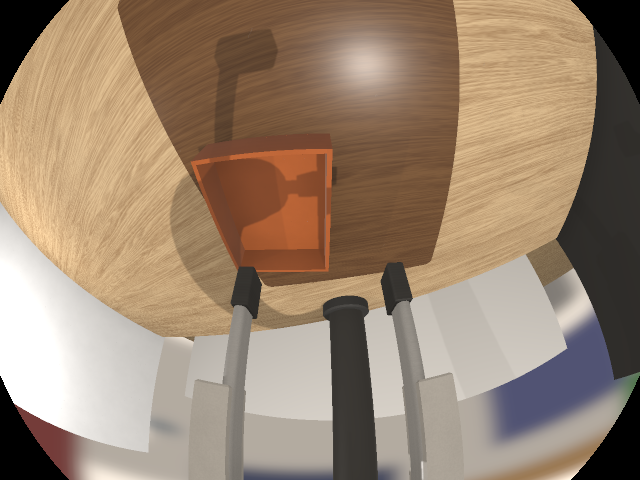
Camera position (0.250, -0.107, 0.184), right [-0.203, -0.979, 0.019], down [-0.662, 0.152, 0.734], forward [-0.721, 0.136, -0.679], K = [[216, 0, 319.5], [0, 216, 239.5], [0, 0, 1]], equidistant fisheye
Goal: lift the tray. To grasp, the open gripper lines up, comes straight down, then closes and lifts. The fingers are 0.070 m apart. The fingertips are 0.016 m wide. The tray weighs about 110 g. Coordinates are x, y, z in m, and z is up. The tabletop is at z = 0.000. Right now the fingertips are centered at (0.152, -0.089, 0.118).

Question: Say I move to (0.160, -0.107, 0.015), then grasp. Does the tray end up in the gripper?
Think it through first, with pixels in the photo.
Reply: Open fingertips: (296, 167) and (376, 166)
Their height above the table: 0.015 m
Way in: clear.
The fingers overlap it by 0.021 m from their tips.
Width at the pads: 0.004 m
Once gripped, the pads press on it head-on.
Weight: about 110 g
Center of mass: (273, 210), 0.075 m horizontally from the middle of where it's gripped
The pads can hold that.
Answer: Yes.

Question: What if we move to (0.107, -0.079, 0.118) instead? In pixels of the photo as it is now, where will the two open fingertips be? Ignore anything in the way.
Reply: (272, 310) and (367, 307)

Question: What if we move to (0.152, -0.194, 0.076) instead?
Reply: (422, 199) and (493, 203)
